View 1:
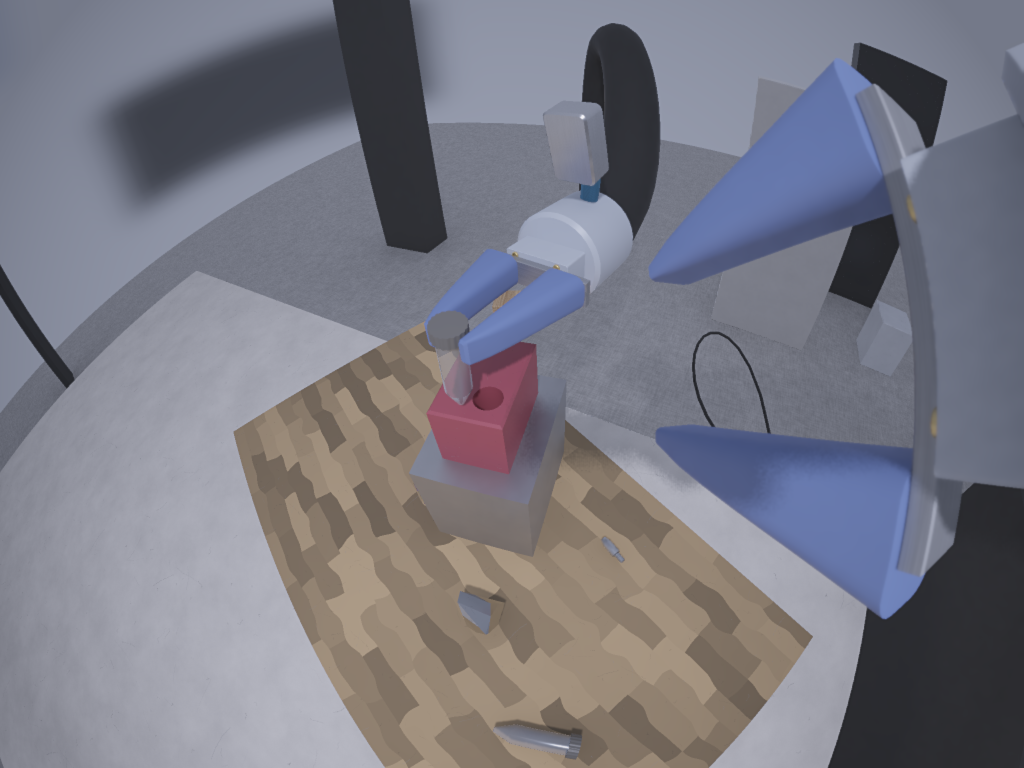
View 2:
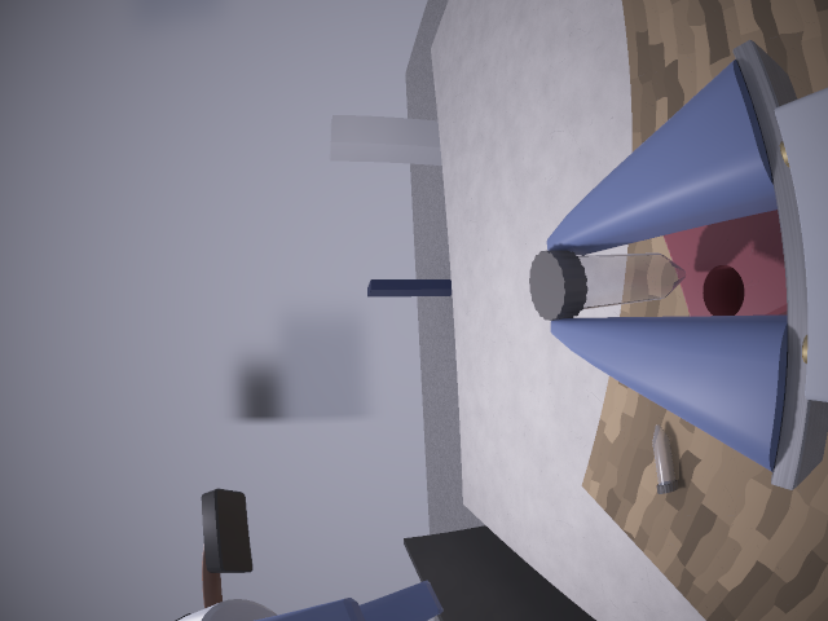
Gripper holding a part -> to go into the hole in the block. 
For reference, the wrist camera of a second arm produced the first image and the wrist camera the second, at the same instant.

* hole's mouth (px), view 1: x=488, y=398
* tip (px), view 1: x=461, y=402
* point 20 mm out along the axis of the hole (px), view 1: x=484, y=378
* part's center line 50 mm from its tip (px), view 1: x=452, y=352
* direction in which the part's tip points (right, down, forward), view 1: [0.02, 0.63, 0.78]
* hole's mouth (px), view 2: x=722, y=292
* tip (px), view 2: x=682, y=274
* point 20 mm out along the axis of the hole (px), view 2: x=697, y=291
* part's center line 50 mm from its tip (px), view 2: x=597, y=281
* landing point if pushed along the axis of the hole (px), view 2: x=691, y=274
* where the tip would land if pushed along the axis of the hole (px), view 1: x=462, y=408
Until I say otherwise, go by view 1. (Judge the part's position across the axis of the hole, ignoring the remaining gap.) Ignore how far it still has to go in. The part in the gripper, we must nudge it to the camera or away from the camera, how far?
Away from the camera, 4.8 mm.
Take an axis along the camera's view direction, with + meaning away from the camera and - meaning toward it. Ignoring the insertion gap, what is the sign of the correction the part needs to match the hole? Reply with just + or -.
+
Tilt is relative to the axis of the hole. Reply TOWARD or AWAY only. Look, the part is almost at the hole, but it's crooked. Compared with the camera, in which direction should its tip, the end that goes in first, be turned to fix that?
TOWARD
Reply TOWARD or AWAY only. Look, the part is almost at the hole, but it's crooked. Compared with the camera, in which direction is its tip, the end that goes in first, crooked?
AWAY
